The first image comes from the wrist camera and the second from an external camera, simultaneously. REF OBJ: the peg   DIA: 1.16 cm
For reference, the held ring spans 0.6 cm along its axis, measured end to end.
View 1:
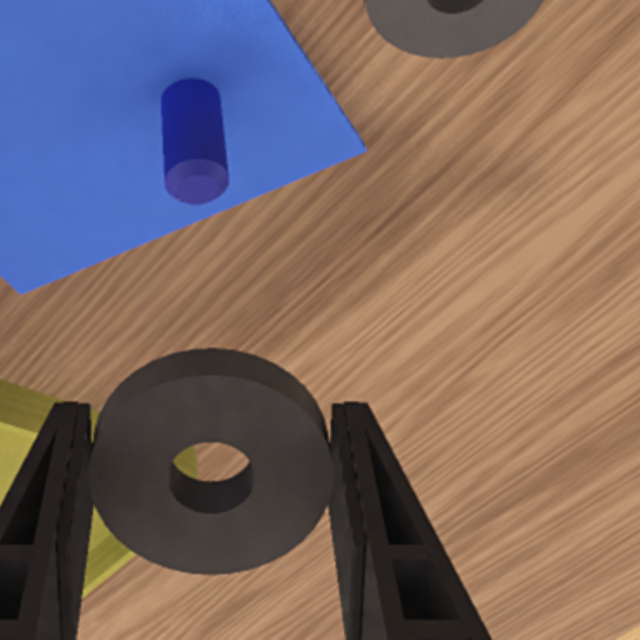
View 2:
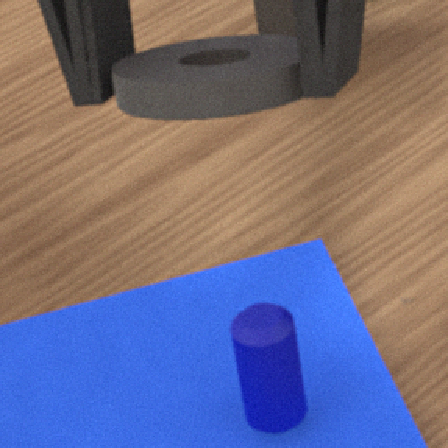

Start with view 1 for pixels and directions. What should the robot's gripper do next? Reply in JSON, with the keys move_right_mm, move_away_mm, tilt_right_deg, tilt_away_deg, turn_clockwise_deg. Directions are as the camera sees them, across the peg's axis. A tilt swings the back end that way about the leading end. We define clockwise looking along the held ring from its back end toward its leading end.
{"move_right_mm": 0.9, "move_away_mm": -0.5, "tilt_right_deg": 3, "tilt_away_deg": 19, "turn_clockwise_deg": 0}
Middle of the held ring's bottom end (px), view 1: (211, 446)
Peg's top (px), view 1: (197, 190)
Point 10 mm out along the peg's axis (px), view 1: (201, 234)
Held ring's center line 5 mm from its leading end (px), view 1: (211, 472)
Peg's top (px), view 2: (260, 316)
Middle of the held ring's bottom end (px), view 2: (219, 93)
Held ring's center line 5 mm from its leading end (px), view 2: (215, 64)
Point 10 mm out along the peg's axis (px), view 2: (253, 272)
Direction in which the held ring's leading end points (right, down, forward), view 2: [0.09, 0.97, 0.23]
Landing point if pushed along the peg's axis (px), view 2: (255, 317)
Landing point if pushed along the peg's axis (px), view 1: (192, 192)
